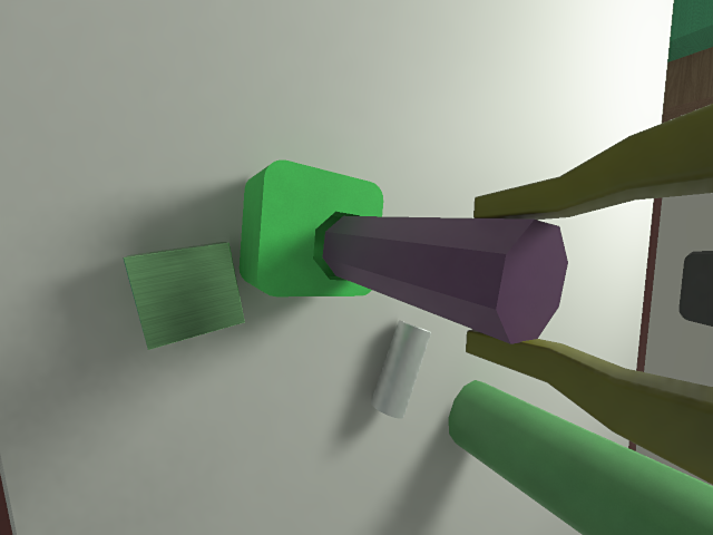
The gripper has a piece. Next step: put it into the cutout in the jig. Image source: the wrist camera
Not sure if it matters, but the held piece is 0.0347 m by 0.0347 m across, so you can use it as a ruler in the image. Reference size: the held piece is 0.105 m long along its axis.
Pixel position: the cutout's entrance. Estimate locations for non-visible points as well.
(344, 247)
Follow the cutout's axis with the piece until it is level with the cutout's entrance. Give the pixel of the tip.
(349, 247)
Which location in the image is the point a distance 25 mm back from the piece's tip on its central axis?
(375, 252)
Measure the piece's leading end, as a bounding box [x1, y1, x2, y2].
[322, 216, 375, 276]
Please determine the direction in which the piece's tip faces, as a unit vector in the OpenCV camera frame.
[-0.52, -0.16, 0.84]
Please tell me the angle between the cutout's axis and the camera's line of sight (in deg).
30°
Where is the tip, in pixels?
(350, 247)
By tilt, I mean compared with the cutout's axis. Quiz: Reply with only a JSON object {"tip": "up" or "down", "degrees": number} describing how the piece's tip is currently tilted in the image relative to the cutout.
{"tip": "up", "degrees": 4}
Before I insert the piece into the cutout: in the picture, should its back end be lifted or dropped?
Lifted
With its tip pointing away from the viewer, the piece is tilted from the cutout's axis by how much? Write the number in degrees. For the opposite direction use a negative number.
1
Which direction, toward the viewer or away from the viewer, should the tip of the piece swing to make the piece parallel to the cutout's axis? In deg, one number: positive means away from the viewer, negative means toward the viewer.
-1
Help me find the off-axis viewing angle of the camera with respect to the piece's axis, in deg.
31°
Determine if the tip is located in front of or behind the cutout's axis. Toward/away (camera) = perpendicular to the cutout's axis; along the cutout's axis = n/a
behind
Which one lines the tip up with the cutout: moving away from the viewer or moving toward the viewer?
toward
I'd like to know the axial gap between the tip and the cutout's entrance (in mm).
1.3 mm
